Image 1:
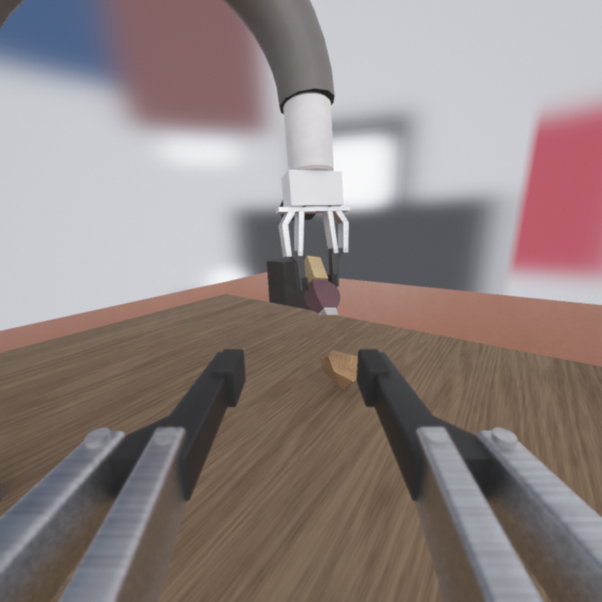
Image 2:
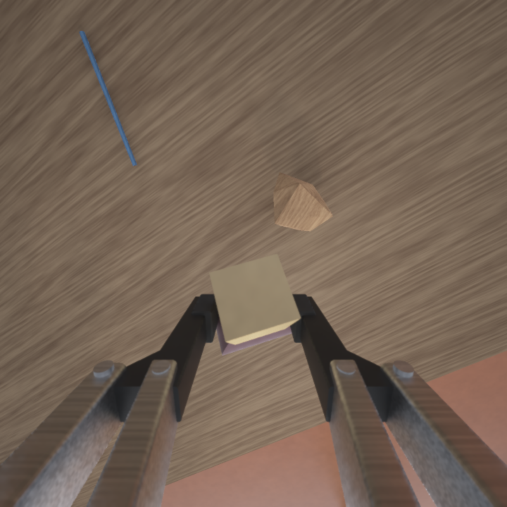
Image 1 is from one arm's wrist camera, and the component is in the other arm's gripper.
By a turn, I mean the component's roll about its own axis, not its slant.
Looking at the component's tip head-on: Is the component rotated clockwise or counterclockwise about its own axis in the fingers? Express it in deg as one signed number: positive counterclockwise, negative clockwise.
-17
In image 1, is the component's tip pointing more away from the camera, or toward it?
toward
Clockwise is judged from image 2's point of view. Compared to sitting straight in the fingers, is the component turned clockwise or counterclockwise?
counterclockwise
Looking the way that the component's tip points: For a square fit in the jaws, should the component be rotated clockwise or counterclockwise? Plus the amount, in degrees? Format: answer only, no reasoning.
clockwise, 17°
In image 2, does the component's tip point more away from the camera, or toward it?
away
